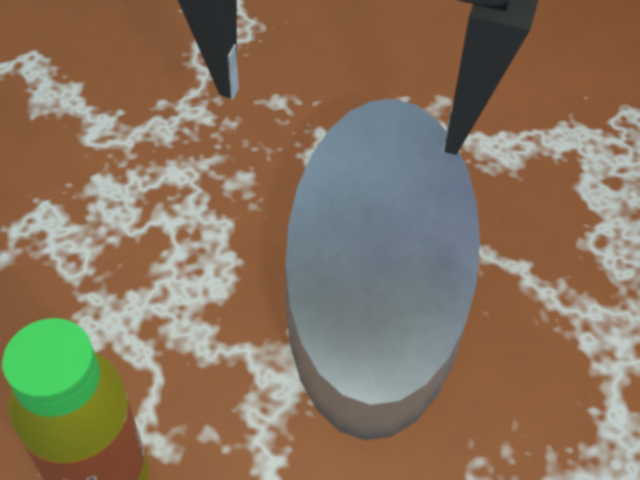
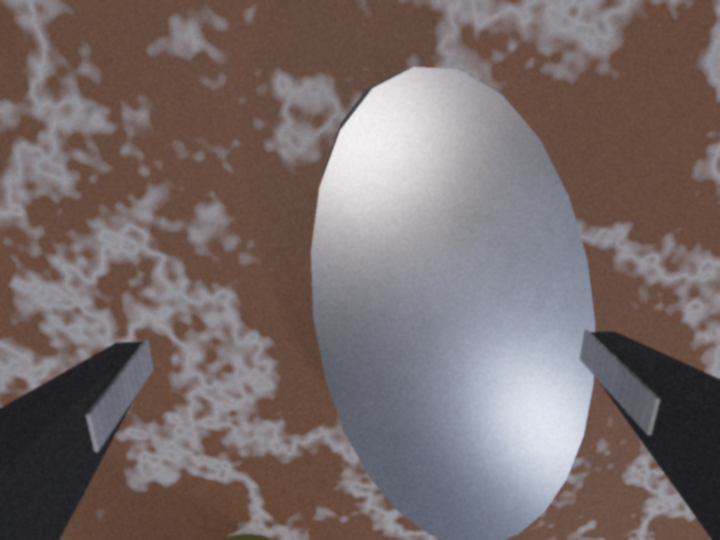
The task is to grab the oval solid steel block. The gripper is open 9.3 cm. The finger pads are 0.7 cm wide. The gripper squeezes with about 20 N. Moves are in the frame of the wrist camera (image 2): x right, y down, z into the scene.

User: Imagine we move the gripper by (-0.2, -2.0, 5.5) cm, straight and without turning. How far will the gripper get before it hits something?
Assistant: About 3.9 cm

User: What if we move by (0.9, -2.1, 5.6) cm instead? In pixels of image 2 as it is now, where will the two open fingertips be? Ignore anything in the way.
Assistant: (251, 260) and (530, 256)

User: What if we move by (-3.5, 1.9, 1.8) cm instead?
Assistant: (41, 415) and (411, 405)
